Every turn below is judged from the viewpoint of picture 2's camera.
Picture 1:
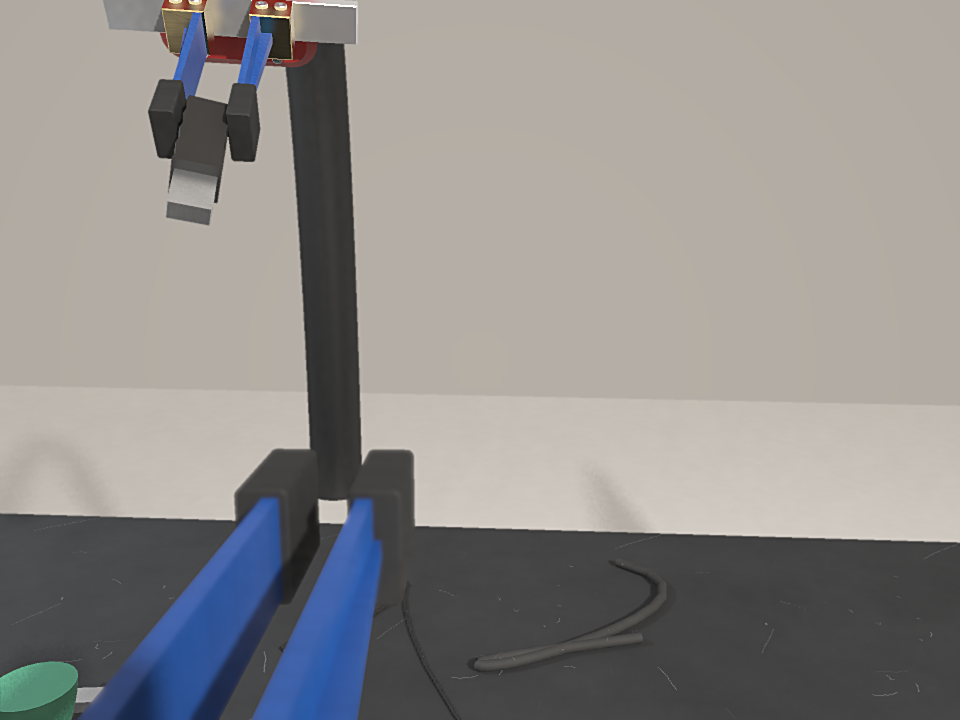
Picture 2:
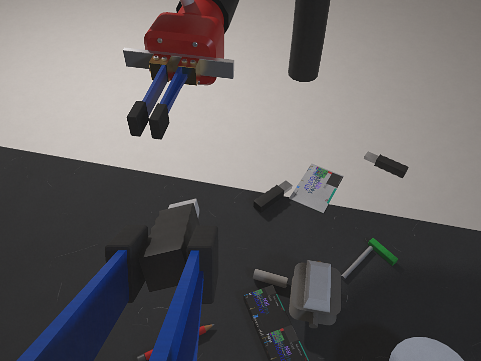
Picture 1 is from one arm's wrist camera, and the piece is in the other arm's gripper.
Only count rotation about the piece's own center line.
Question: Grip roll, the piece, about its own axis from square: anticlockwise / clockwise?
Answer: anticlockwise
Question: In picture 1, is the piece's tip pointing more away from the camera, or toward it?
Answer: toward
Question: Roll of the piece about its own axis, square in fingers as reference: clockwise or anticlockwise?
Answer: anticlockwise
